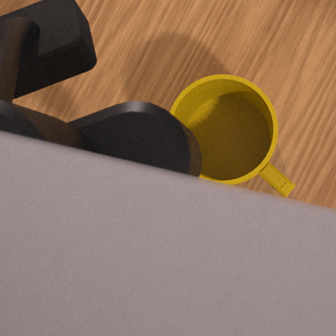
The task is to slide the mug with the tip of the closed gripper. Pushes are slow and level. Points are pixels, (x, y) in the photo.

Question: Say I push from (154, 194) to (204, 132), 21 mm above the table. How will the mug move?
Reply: It slides, and turns clockwise by about 30° (seen from above).
